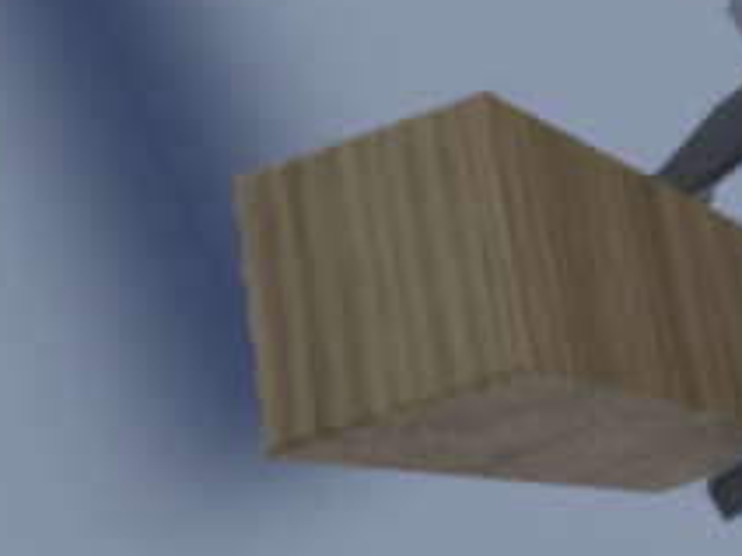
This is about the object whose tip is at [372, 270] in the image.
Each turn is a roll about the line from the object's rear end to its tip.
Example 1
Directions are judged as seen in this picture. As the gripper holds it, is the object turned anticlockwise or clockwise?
clockwise
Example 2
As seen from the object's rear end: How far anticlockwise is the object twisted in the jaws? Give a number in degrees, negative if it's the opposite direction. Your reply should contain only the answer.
19
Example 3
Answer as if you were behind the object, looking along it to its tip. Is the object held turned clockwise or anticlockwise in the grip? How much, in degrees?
19 deg anticlockwise
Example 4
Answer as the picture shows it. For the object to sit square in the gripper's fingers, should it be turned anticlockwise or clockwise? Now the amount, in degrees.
19 deg anticlockwise
